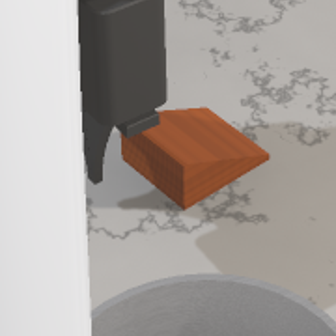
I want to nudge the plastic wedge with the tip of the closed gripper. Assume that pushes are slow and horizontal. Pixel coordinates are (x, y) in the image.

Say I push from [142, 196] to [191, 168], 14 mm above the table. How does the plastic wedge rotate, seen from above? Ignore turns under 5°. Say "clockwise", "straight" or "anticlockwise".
anticlockwise
